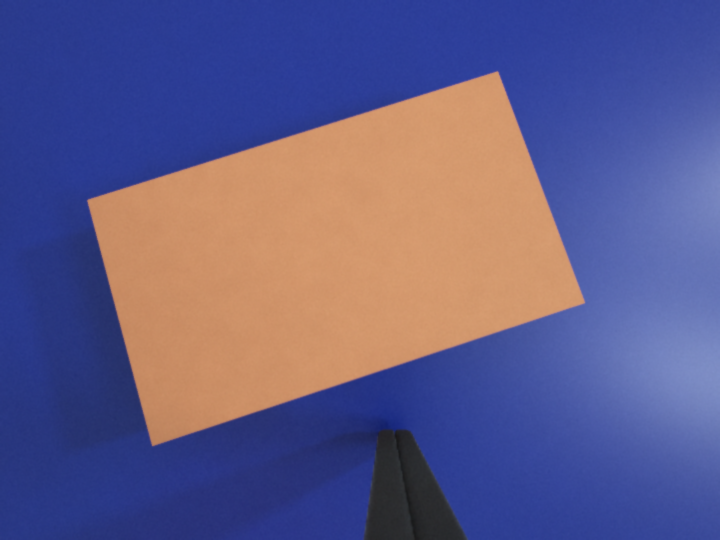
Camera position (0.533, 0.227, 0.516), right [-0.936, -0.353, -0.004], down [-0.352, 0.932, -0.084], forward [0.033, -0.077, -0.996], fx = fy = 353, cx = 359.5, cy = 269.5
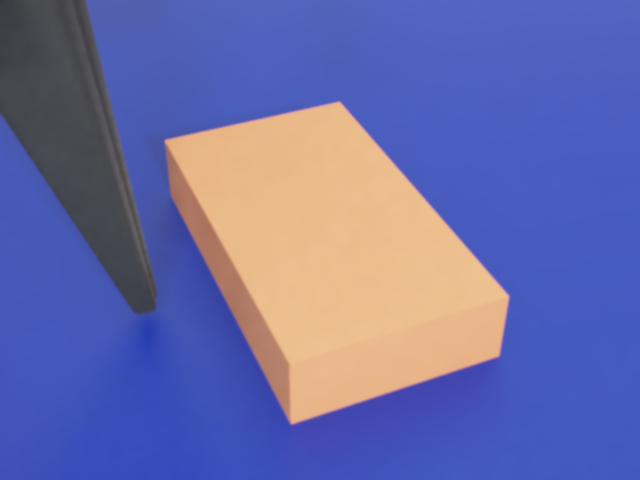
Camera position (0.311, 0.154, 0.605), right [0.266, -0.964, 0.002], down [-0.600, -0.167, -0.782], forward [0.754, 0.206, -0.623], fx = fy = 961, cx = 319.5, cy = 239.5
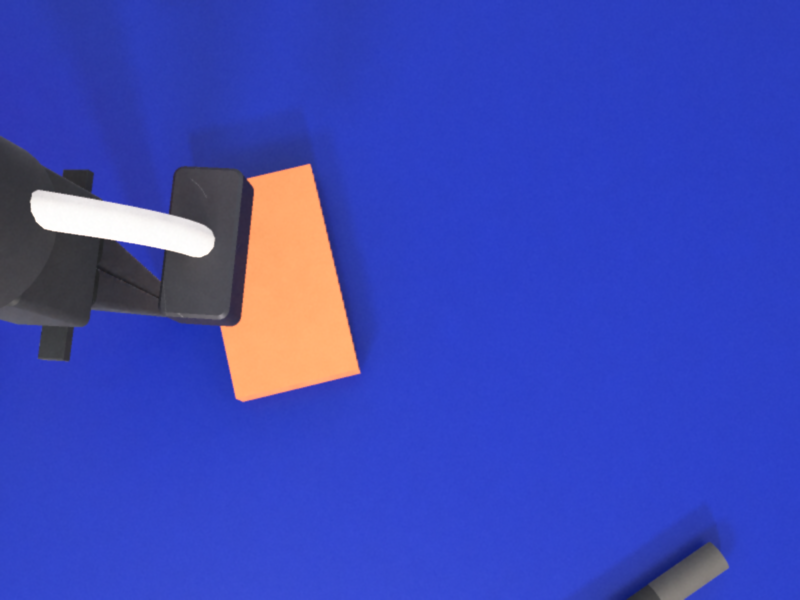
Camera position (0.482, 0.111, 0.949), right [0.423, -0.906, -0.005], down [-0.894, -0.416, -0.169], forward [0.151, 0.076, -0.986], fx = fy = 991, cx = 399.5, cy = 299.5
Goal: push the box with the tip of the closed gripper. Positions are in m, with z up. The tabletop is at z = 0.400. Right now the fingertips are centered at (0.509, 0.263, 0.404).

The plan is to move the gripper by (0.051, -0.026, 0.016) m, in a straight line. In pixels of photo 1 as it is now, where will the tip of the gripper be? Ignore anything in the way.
(257, 298)

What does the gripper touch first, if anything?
The box

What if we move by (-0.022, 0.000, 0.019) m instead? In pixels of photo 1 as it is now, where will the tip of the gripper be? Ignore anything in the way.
(485, 500)

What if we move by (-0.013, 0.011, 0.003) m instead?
(424, 492)
